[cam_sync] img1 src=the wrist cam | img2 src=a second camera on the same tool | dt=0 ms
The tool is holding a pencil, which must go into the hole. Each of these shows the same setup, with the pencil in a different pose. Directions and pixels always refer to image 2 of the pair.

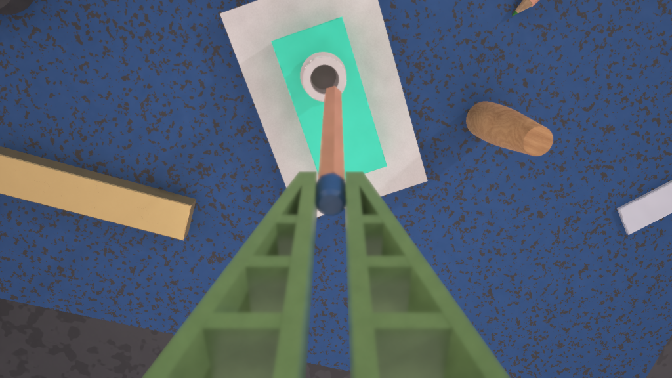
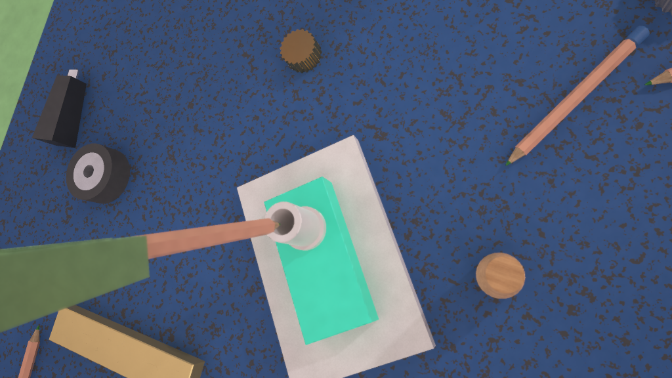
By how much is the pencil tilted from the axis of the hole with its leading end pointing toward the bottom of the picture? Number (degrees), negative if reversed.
-11
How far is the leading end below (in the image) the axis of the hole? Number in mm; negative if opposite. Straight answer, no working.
+1.5
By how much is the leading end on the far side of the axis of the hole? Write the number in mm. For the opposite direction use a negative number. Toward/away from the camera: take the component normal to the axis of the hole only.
-4.3
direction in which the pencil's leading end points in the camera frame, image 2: [0.34, 0.00, 0.94]

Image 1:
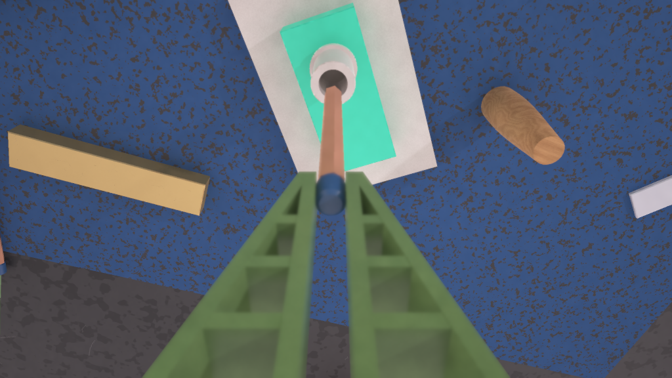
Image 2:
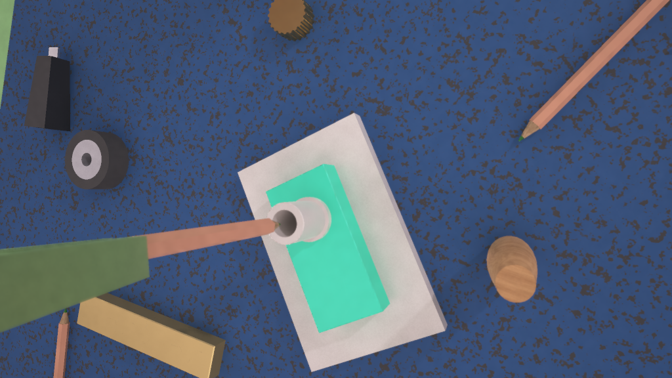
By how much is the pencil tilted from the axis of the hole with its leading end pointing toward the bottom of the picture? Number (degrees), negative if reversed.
0
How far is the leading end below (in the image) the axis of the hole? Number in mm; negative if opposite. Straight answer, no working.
0.0
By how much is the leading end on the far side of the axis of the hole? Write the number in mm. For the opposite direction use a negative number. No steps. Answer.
0.0
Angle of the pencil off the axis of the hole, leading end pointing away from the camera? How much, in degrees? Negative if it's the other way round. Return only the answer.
0
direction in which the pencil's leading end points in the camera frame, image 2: [0.34, 0.00, 0.94]

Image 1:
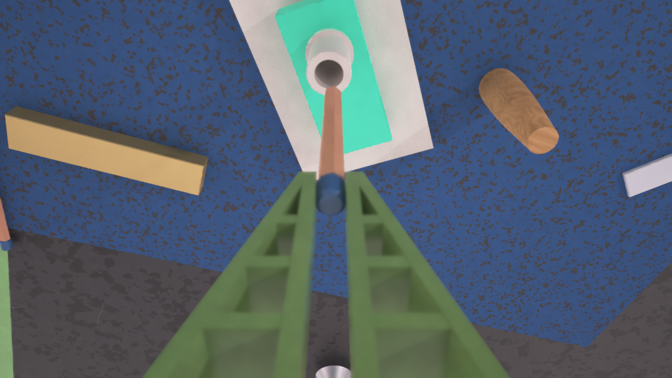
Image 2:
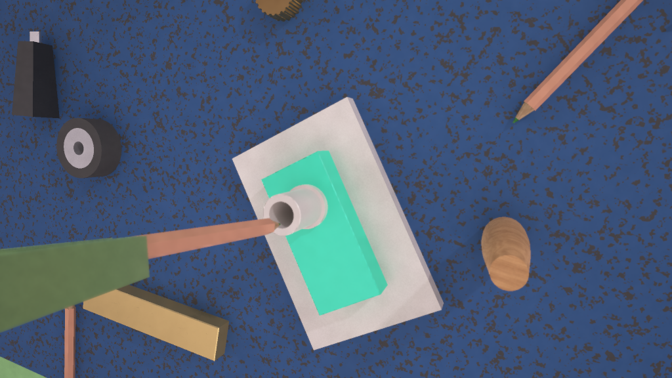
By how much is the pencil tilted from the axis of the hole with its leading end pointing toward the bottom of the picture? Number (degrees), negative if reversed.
+5
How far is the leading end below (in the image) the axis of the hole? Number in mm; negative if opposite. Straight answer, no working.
+4.1
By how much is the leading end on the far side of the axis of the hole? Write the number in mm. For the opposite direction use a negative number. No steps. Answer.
-1.0
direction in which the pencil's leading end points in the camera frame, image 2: [0.34, 0.00, 0.94]

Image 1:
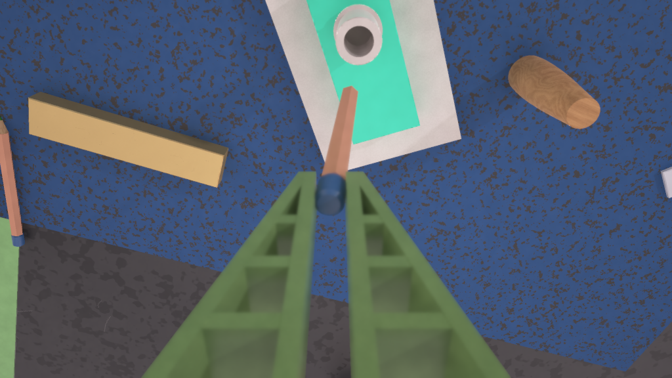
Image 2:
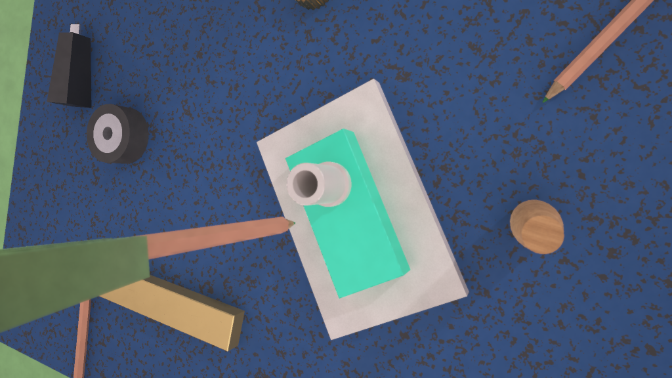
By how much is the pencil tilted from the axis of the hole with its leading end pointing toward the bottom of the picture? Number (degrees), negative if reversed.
0
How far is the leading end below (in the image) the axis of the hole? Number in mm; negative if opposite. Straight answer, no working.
+18.7
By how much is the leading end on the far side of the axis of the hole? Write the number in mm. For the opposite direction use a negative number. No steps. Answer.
+3.2
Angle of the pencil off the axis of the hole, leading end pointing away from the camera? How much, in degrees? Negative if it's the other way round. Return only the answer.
-3
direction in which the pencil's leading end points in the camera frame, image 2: [0.42, -0.01, 0.91]

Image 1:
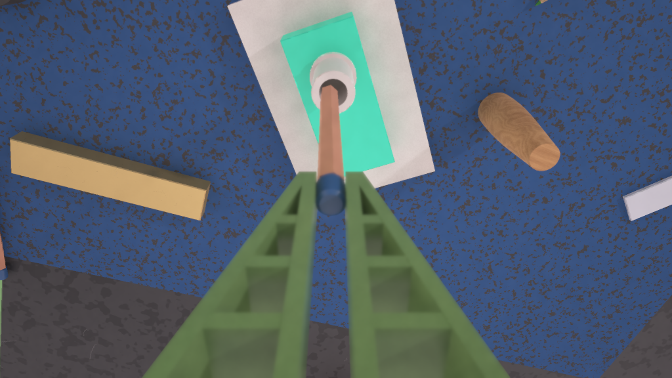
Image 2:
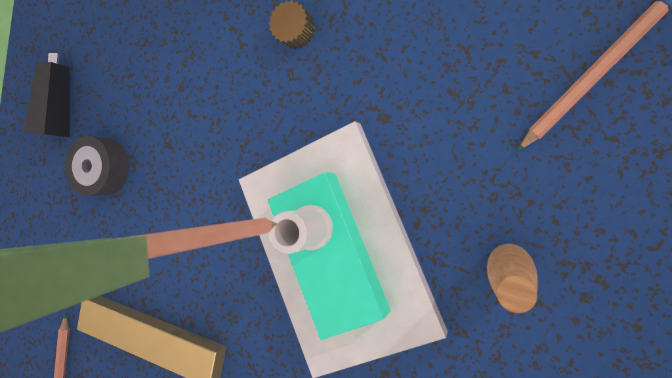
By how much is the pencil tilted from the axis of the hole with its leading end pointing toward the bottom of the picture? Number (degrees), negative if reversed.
0
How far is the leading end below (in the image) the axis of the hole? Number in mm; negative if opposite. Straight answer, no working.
-5.4
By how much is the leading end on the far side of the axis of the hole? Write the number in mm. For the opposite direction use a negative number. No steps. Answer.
+1.4
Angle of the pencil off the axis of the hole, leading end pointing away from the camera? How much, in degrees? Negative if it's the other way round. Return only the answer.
+1
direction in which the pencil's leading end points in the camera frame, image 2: [0.33, 0.00, 0.95]
